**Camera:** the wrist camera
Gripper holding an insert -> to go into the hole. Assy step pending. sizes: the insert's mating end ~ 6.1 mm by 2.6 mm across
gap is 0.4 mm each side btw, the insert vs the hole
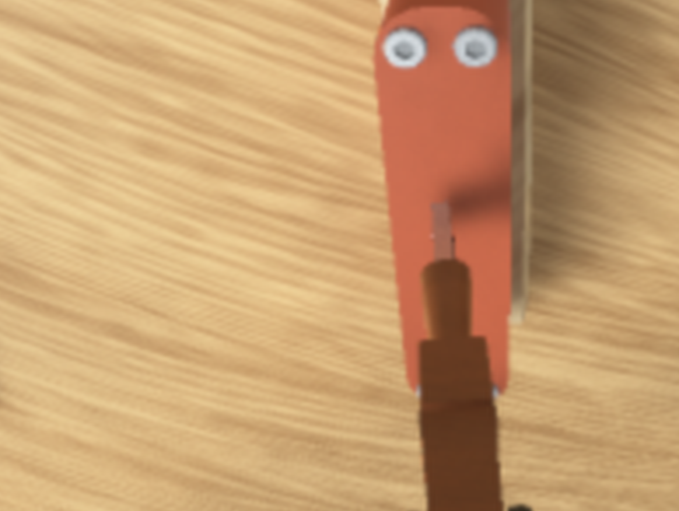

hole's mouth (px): (444, 253)
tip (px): (440, 218)
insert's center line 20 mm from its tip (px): (448, 309)
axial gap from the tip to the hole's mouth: 2.1 mm
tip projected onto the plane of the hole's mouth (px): (441, 209)
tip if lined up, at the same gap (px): (443, 262)

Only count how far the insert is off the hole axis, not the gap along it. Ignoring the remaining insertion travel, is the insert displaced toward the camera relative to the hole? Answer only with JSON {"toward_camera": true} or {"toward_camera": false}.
{"toward_camera": true}

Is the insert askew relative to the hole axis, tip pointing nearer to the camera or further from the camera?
further

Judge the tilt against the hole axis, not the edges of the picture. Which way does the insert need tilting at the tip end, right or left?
Right

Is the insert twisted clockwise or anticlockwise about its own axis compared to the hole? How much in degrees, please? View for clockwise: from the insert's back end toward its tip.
Unclear from this view: probably between 17° clockwise and 12° anticlockwise. A closer look or another angle would help.
